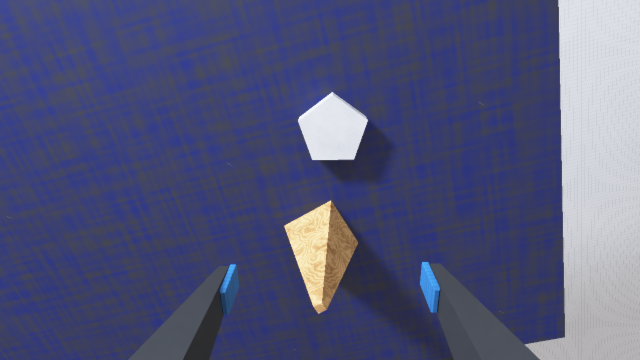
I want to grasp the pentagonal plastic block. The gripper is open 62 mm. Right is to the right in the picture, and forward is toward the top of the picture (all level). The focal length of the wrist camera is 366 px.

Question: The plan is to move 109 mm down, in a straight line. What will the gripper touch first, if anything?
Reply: Nothing
